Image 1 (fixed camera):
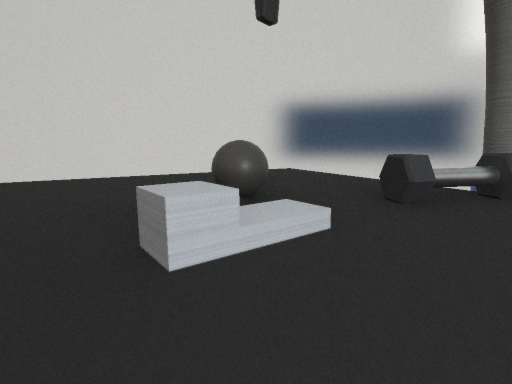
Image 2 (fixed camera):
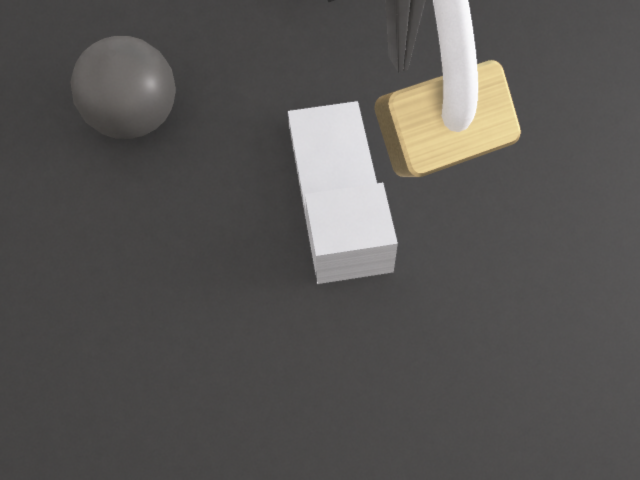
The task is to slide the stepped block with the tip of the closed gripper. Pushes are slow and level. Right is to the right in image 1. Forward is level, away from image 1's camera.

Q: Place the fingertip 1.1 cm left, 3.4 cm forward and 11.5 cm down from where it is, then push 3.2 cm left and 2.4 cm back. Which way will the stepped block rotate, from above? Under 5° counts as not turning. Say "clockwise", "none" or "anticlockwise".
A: none
